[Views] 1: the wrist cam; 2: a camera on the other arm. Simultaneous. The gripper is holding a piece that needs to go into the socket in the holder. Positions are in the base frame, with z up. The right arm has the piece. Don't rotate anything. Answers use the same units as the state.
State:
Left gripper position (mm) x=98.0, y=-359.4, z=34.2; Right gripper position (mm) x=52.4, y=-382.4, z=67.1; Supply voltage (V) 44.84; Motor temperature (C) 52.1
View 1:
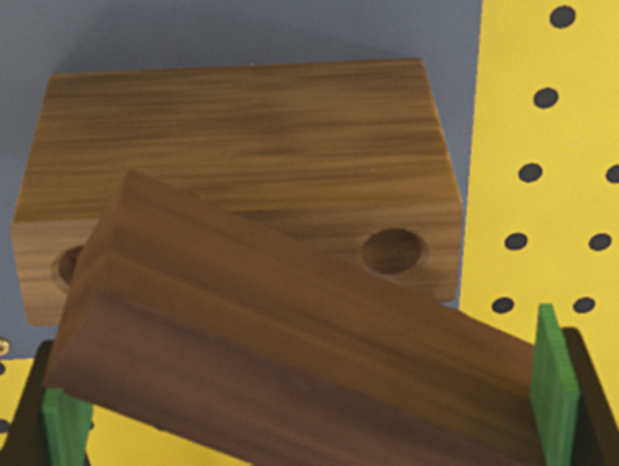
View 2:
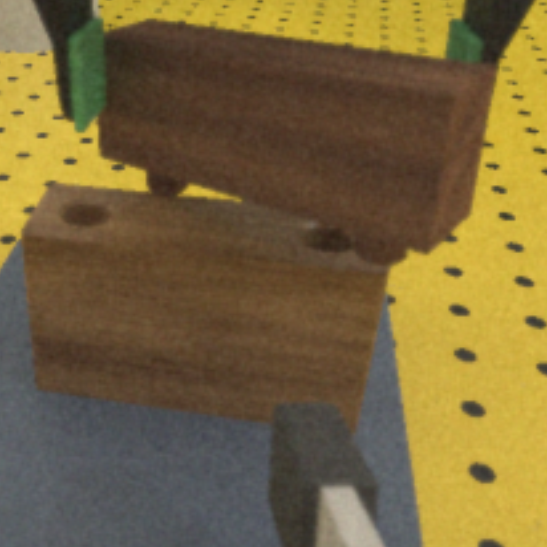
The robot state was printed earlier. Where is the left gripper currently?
x=98.0, y=-359.4, z=34.2
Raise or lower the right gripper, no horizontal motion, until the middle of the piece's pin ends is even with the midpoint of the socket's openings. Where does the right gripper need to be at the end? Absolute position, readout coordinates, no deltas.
x=52.4, y=-382.4, z=64.9
